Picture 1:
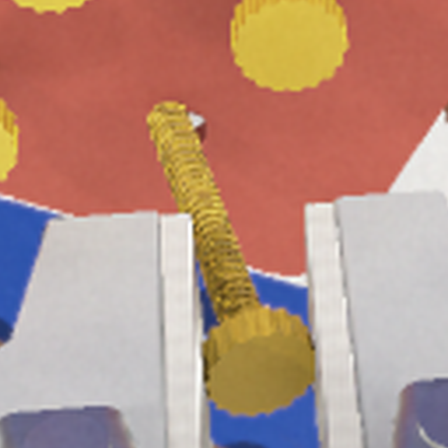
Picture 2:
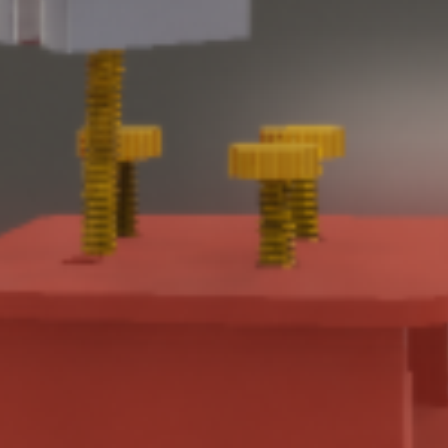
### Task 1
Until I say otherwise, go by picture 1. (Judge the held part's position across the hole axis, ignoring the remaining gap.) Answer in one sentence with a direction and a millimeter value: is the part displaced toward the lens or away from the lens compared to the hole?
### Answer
It is displaced 1.7 mm toward the lens.

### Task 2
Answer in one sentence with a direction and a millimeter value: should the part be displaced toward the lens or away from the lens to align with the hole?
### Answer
It should be displaced 1.7 mm away from the lens.

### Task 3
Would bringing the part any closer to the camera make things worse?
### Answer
Yes

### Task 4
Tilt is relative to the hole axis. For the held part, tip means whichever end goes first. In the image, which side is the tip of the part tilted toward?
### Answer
Left

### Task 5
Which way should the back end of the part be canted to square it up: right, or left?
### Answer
It should be canted left.

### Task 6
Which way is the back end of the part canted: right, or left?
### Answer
It's canted right.

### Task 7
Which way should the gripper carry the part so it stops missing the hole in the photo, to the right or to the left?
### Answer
It should carry it to the right.
